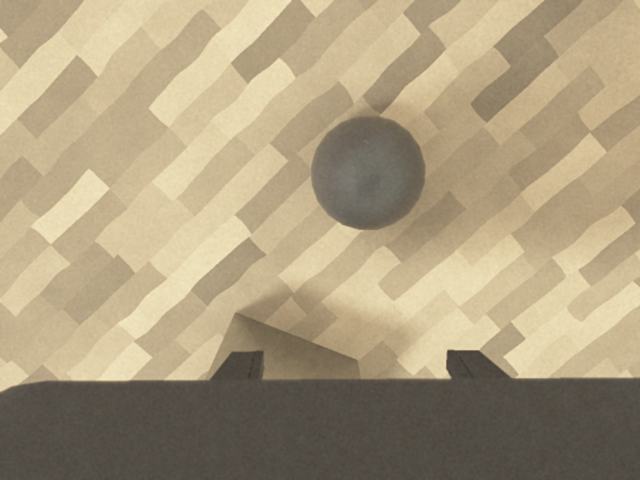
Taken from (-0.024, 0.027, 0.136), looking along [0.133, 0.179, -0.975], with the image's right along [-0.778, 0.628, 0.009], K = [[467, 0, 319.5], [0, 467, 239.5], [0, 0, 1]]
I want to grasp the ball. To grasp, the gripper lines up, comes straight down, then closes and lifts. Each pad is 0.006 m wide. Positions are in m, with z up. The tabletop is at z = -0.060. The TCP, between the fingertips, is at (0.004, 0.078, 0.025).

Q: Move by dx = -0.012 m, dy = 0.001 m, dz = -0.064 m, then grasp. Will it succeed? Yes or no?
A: No
